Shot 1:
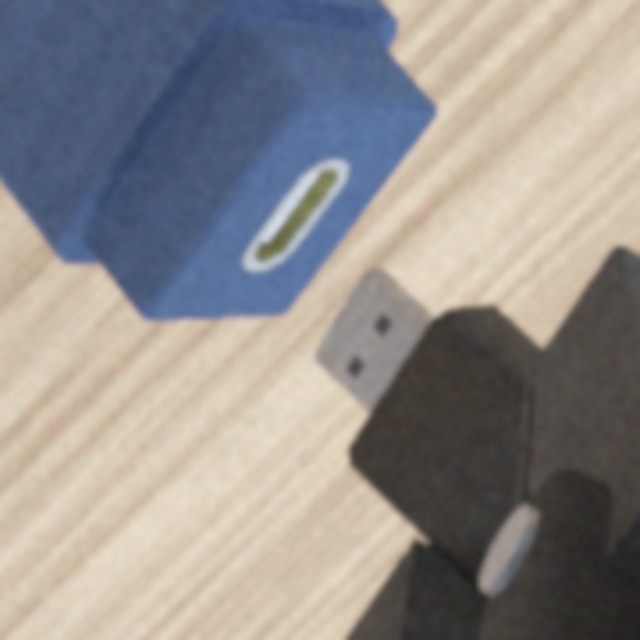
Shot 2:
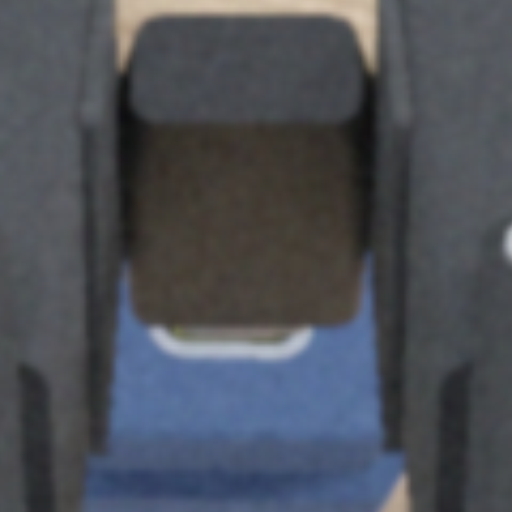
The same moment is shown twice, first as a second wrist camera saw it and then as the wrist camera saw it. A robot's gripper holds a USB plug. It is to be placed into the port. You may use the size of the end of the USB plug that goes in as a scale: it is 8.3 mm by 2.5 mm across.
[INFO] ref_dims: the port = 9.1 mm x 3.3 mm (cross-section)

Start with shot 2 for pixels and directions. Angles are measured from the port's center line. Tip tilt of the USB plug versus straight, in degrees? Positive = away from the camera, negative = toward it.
-2°

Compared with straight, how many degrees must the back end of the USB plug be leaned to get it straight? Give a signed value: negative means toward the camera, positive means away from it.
-2°

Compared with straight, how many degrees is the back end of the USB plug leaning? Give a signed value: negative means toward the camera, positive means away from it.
+2°

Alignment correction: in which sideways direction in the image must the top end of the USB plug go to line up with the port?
Right

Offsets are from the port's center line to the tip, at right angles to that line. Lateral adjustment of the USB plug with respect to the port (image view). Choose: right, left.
Left

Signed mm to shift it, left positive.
0.9 mm

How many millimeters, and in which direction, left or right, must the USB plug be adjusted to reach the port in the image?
0.9 mm, left

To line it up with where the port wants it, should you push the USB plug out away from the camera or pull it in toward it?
Push out

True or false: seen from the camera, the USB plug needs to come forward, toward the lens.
False
